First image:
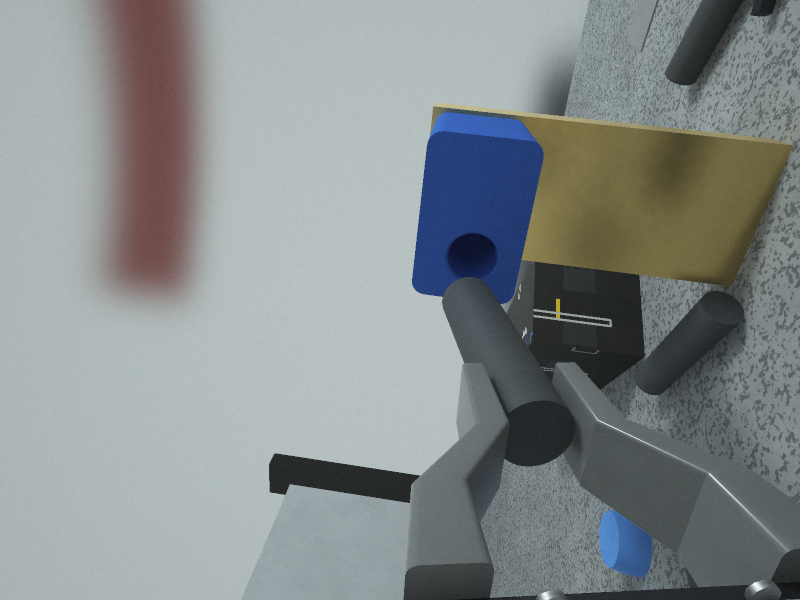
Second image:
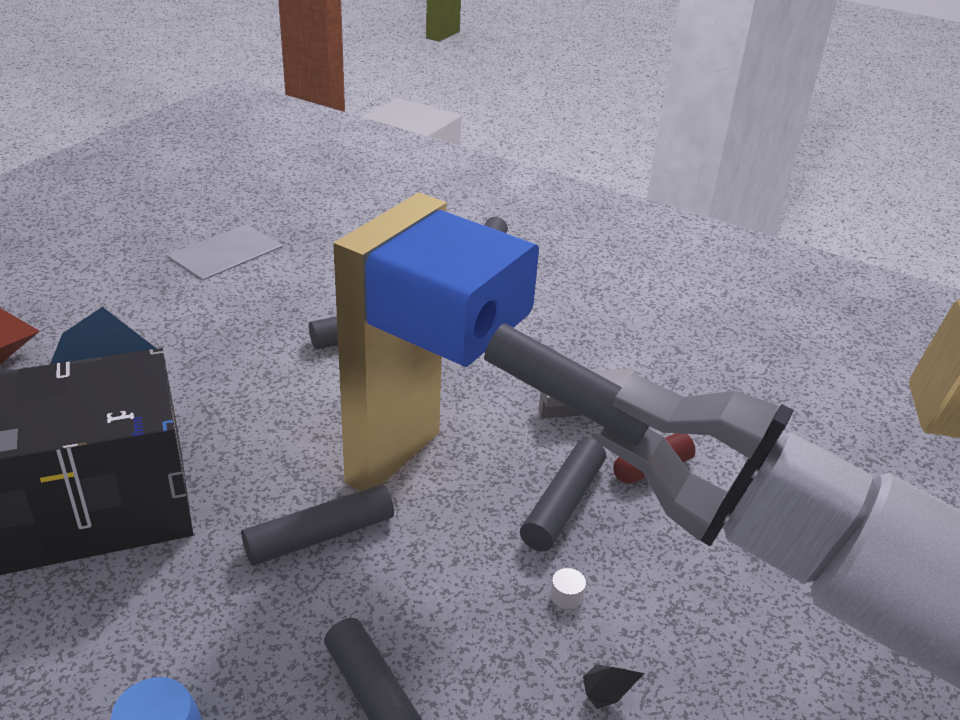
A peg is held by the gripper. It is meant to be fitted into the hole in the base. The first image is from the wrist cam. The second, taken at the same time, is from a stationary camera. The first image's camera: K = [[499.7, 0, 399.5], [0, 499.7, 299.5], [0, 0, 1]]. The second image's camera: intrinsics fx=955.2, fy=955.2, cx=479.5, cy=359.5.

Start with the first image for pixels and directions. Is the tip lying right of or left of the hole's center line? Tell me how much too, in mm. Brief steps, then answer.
Tip at [467, 300], hole at [472, 257]
Gap along the axis ≈ 14.1 mm
Pushed straight in, it lands at [467, 286]
Its miss has a component of 6.0 px left
Scale that way ≈ 2.34 px/mm
Offset = 6.0 / 2.34 = 2.6 mm
So: 2.6 mm left

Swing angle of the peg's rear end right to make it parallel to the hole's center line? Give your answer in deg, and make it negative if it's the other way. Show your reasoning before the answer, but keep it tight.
Tip at [467, 300]
50 mm back along its center line: [499, 363]
If it were straight, that would be at [468, 370]
The difference has a component of 31.4 px right
At about 3.15 px/mm, that's 31.4 / 3.15 = 10.0 mm
Its rear end leans asin(10.0 / 50) = 12° that way, so its tip points left
So: -12

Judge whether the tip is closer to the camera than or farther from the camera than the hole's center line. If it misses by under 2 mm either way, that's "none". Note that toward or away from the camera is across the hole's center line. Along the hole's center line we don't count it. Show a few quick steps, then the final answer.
The first image: tip at [467, 300], hole at [472, 257]
The second image: tip at [495, 342], hole at [486, 320]
Let g be the gap along the axis, d the offset away from the first image's camera, and s the offset to the right in the first image
s ≈ -2.5 mm
In the first image it looks 17.5 mm out along the axis: 0.37 g + 0.93 d + 0.01 s = 17.5
In the second image it looks 8.1 mm out along the axis: 0.9 g - 0.29 d + 0.32 s = 8.1
Solving: g = 14.1 mm, d = 13.2 mm
So: Farther

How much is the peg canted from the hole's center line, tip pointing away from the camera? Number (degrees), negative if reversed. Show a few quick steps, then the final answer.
Tip at [467, 300]
50 mm back along its center line: [499, 363]
If it were straight, that would be at [468, 370]
The difference has a component of 4.6 px closer to the camera
At about 2.59 px/mm, that's 4.6 / 2.59 = 1.8 mm
Its rear end leans asin(1.8 / 50) = 2° that way, so its tip points farther from the camera
So: 2

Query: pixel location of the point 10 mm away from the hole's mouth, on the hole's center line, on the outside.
[472, 266]

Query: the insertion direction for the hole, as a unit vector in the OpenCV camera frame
[0.11, -0.45, 0.89]

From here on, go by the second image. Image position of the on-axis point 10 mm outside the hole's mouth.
[502, 327]

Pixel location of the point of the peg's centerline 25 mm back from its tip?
[538, 366]

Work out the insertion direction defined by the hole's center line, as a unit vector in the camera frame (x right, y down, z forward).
[-0.83, -0.36, 0.42]

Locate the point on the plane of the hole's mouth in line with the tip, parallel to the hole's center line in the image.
[471, 332]
